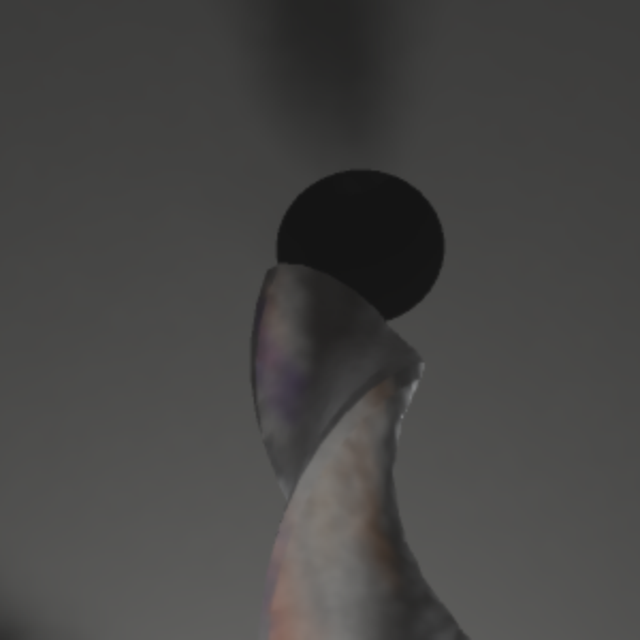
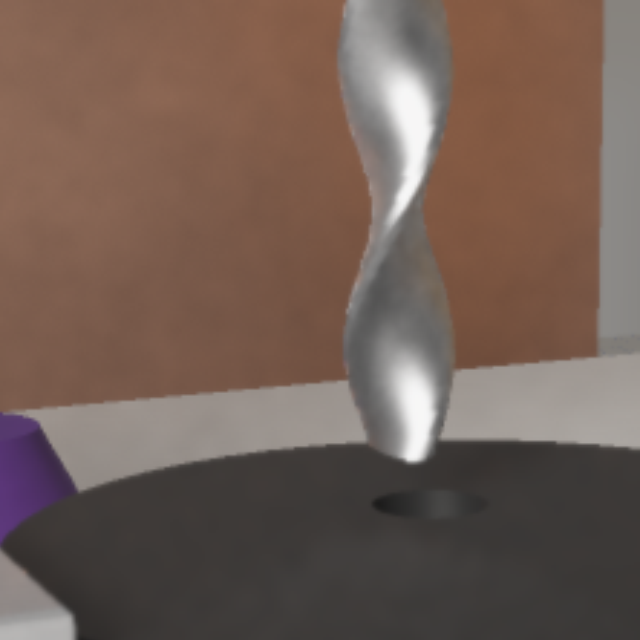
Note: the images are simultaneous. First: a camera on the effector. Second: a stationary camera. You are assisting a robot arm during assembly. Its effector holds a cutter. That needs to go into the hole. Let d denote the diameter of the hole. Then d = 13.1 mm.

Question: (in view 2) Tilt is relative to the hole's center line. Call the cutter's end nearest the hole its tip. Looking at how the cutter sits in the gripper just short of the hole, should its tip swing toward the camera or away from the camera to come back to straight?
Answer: Its tip should swing 2° toward the camera.
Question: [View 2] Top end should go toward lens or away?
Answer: away
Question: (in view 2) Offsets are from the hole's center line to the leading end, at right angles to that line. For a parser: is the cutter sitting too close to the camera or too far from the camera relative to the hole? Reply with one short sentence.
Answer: It is too close to the camera.
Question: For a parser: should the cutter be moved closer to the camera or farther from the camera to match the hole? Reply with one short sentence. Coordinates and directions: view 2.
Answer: It should be moved farther from the camera.
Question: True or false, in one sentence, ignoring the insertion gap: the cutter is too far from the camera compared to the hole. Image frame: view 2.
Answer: False, it is not too far from the camera.
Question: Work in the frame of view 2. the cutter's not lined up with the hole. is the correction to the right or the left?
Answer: to the right
